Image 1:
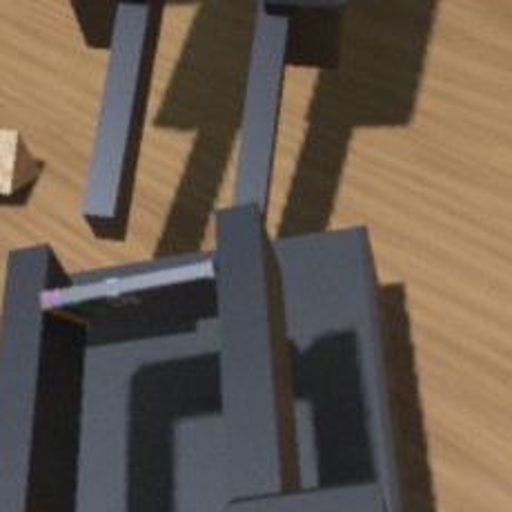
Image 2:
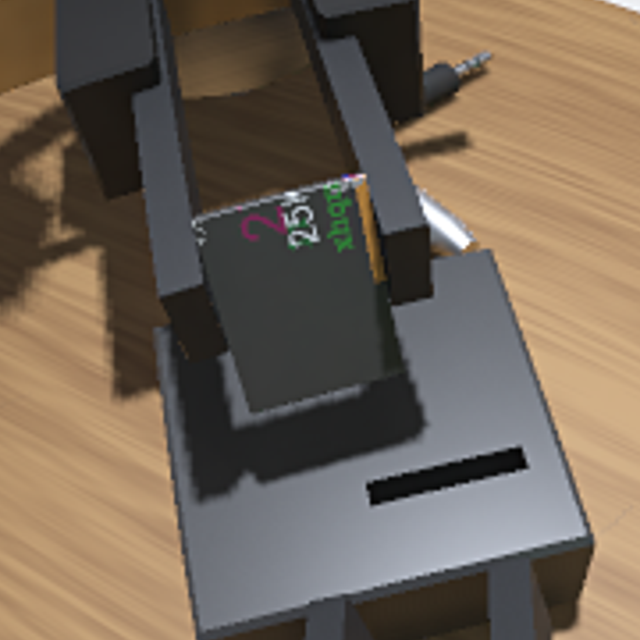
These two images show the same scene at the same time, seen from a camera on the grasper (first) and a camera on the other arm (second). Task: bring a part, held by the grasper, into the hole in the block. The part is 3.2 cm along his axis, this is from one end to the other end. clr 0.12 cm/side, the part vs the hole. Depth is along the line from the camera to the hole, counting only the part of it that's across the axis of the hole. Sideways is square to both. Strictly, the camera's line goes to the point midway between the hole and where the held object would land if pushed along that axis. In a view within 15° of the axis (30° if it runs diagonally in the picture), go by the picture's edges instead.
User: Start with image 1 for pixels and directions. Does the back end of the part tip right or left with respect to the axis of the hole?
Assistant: Left

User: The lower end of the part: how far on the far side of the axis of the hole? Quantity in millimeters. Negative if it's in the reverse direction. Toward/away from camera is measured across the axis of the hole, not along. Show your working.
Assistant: Image 1: leading end at (184, 316), hole at (128, 331)
Image 2: leading end at (326, 391), hole at (447, 475)
Let g be the gap along the axis, d the offset away from image 1's camera, and s the offset to the right in image 1
s ≈ 9.7 mm
In image 1 it looks -2.5 mm out along the axis: 0.63 g + 0.77 d - 0.03 s = -2.5
In image 2 it looks 14.1 mm out along the axis: 0.46 g - 0.72 d - 0.52 s = 14.1
Solving: g = 16.3 mm, d = -16.2 mm
=> -16.2

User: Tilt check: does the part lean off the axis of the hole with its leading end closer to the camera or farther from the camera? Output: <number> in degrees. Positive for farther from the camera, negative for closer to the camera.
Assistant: 25

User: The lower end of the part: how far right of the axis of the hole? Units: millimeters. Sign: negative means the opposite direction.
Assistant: 9.7

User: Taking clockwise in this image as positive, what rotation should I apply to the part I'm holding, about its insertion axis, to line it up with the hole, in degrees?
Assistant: +2°

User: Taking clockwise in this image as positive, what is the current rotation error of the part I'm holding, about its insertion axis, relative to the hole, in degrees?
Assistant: -2°

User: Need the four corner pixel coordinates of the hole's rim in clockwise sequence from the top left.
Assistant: (61, 331), (197, 311), (197, 331), (59, 351)

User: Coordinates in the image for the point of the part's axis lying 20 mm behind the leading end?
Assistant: (150, 298)

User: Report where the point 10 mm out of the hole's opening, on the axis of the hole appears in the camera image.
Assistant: (110, 300)

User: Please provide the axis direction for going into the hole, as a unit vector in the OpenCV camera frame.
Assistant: [0.26, 0.61, 0.75]

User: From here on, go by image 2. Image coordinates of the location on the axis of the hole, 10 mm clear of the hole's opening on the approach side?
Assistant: (445, 445)

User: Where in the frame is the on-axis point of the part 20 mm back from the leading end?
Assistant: (296, 272)

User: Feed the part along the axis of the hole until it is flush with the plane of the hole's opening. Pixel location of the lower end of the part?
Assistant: (340, 443)

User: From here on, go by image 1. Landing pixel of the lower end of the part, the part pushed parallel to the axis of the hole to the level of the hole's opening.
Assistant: (210, 369)

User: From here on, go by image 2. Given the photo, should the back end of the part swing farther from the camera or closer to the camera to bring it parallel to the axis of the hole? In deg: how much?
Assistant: 27° closer
